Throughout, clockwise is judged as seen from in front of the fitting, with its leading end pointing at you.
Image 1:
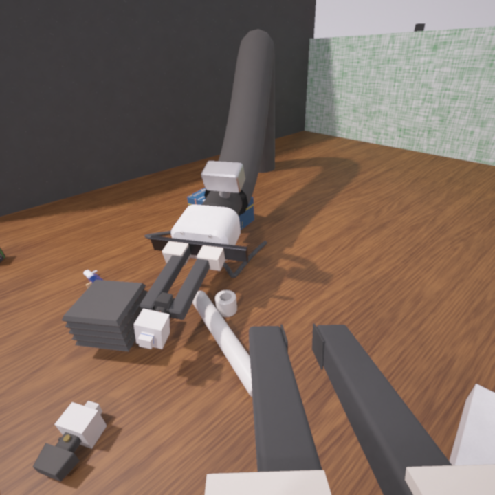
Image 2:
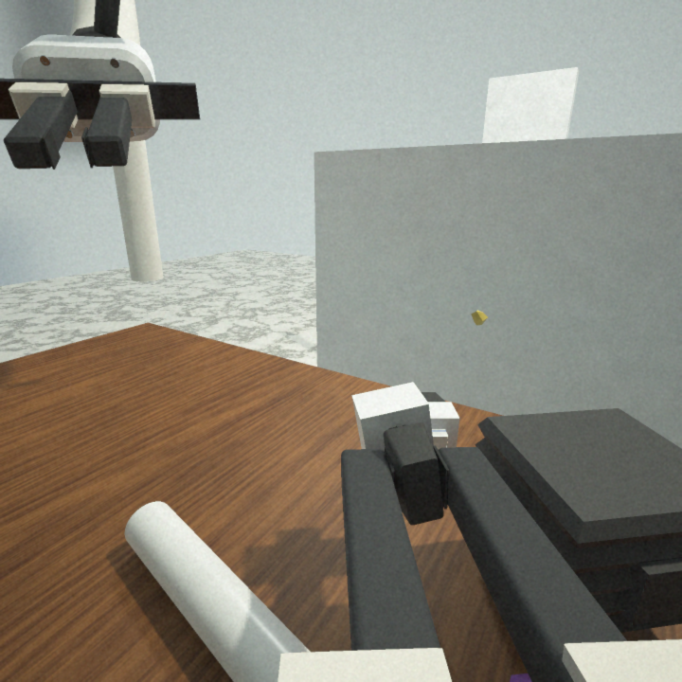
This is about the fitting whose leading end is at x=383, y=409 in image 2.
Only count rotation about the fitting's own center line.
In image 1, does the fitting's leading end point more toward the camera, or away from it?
toward
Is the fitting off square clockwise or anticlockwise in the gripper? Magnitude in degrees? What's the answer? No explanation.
clockwise, 10°
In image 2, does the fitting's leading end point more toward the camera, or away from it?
away
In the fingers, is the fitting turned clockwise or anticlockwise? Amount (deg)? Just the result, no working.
clockwise, 10°
